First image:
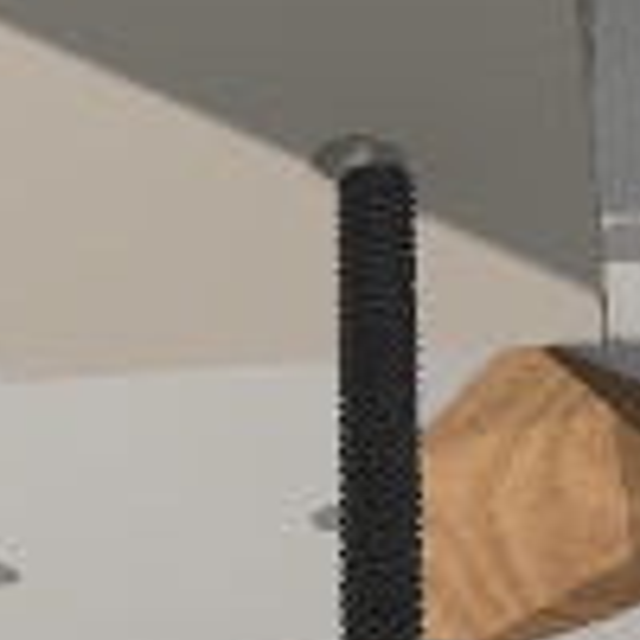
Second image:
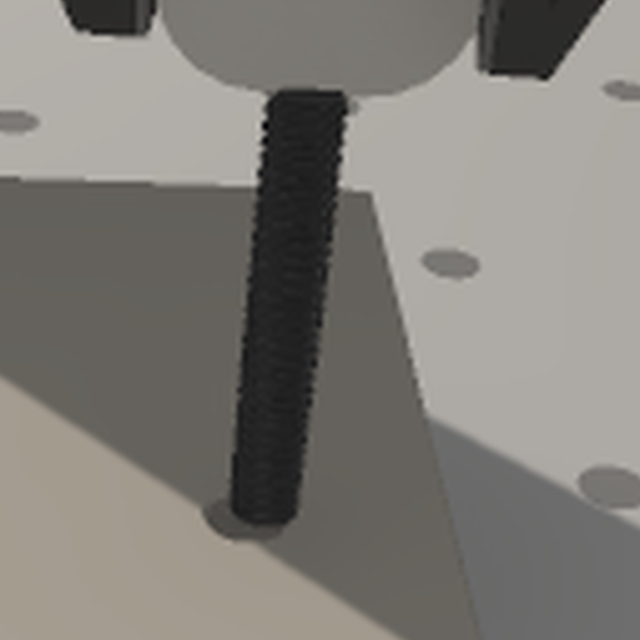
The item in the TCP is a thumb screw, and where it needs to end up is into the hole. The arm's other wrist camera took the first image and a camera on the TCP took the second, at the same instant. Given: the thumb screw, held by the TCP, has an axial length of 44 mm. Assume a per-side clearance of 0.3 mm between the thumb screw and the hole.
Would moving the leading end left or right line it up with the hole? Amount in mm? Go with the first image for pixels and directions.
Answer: left, 1.1 mm
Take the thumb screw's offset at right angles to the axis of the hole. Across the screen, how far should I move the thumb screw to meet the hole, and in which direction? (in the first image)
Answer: 1.1 mm to the left
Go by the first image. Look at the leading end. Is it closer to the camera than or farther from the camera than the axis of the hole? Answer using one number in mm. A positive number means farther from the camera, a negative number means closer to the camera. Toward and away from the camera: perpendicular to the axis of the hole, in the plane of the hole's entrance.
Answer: +0.3
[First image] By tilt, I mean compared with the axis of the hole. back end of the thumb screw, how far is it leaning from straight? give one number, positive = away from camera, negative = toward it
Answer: +2°
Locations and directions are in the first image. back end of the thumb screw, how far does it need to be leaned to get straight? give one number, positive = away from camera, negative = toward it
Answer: -2°
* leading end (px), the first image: [375, 181]
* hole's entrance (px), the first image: [357, 163]
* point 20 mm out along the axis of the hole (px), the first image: [355, 447]
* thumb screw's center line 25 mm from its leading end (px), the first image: [381, 549]
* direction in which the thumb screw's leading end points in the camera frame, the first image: [-0.02, -0.92, 0.39]
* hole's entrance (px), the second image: [246, 515]
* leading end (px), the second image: [263, 506]
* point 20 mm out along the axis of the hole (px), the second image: [267, 260]
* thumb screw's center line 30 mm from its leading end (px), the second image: [306, 103]
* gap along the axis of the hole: 1.1 mm
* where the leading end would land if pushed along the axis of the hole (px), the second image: [262, 519]
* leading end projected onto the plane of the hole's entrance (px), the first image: [375, 166]
